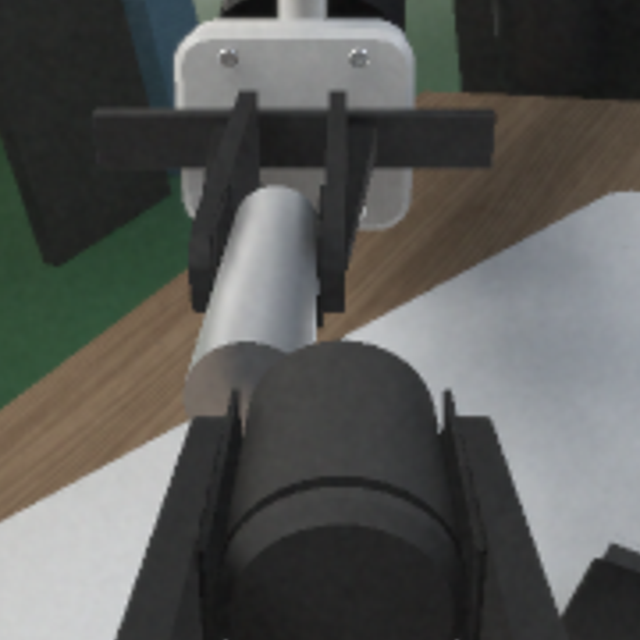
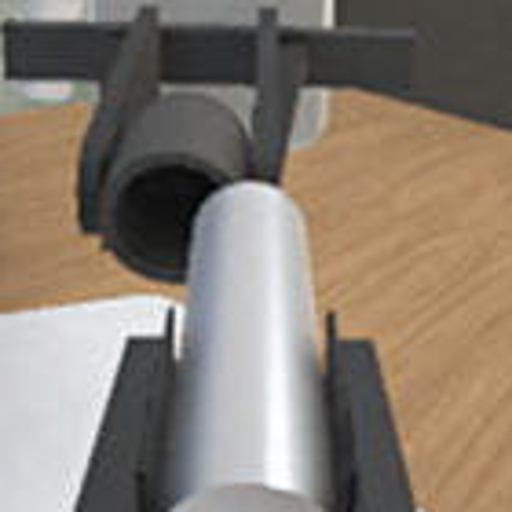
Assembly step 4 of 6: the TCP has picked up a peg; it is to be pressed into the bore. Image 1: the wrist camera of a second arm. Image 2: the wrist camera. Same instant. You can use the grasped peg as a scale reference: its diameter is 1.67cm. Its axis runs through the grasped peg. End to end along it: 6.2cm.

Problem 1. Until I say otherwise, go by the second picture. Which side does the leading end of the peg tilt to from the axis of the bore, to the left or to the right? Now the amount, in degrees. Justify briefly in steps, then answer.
Leading end at (249, 234)
50 mm back along its center line: (247, 464)
If it were straight, that would be at (242, 465)
The difference has a component of 4.6 px to the right
At about 10.2 px/mm, that's 4.6 / 10.2 = 0.5 mm
Its tail end leans asin(0.5 / 50) = 1° that way, so its leading end points to the left
Answer: Left, 1°

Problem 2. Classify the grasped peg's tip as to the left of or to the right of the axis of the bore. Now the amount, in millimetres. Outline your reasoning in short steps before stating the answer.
Leading end at (249, 234), bore at (173, 220)
Gap along the axis ≈ 4.8 mm
Pushed straight in, it lands at (250, 220)
Its miss has a component of 76.6 px to the right
Scale that way ≈ 6.44 px/mm
Offset = 76.6 / 6.44 = 11.9 mm
Answer: Right, 11.9 mm

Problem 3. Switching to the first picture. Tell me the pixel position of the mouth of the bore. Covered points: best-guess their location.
(341, 422)

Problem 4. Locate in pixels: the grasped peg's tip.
(248, 399)

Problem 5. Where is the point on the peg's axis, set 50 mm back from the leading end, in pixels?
(273, 250)

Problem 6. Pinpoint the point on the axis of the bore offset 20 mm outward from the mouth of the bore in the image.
(341, 344)

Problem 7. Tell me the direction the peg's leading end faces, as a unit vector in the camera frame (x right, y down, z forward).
[0.01, 0.34, -0.94]

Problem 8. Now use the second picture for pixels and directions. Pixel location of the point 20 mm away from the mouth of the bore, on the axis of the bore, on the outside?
(159, 285)

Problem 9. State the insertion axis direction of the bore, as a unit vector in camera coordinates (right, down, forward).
[-0.02, -0.32, 0.95]

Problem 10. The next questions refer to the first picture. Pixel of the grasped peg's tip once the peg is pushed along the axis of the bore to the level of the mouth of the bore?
(244, 420)
